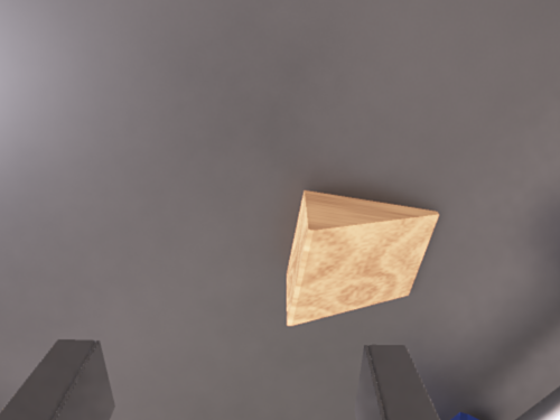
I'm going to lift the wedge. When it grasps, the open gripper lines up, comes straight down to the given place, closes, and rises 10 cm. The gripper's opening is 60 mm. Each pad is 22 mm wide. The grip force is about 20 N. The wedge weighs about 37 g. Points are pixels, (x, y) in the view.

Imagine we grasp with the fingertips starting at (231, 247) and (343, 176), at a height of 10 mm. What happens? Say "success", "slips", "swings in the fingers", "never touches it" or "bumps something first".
slips
